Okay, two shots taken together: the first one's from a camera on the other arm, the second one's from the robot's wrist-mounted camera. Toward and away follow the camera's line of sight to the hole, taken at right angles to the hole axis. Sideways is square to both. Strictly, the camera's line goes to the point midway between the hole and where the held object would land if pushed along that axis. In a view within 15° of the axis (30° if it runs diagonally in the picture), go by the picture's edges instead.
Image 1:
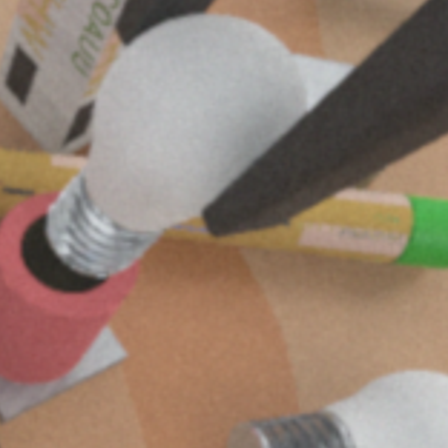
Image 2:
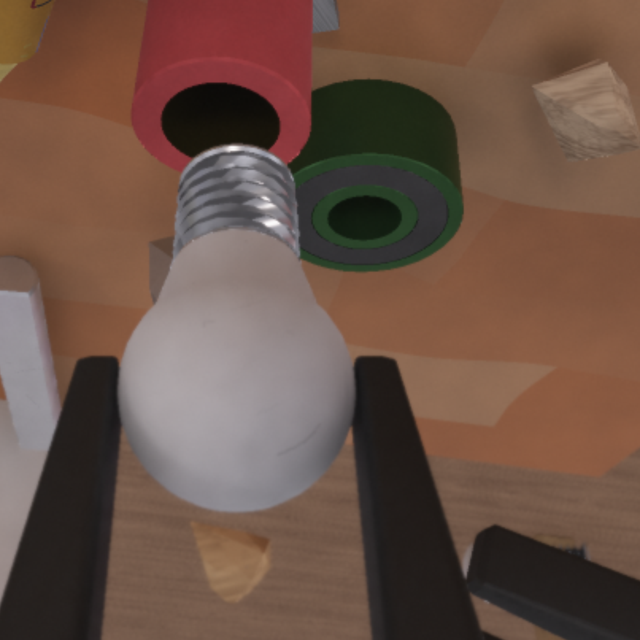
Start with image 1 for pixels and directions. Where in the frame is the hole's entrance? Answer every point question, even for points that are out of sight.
(67, 251)
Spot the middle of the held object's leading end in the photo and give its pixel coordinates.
(91, 235)
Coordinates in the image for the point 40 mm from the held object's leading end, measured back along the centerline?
(215, 96)
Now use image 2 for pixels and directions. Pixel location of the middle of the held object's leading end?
(236, 185)
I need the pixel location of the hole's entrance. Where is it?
(220, 125)
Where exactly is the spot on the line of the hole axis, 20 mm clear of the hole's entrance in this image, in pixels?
(211, 234)
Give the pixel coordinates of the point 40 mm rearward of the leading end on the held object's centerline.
(236, 426)
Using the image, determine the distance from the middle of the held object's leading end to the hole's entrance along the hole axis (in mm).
11.3 mm
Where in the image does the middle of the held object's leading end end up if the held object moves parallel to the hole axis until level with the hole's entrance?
(240, 126)
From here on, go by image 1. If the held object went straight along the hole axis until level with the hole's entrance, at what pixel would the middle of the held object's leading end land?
(73, 265)
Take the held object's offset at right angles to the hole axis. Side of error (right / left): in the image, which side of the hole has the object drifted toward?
Right
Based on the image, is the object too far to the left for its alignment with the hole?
No
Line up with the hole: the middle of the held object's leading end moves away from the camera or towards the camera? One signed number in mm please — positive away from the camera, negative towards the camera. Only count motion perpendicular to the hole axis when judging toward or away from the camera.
2.0
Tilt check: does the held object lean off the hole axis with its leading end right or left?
left
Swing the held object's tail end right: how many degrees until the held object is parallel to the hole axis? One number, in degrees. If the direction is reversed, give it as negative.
-8
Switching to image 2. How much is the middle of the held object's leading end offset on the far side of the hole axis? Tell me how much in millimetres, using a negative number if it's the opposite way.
-0.2
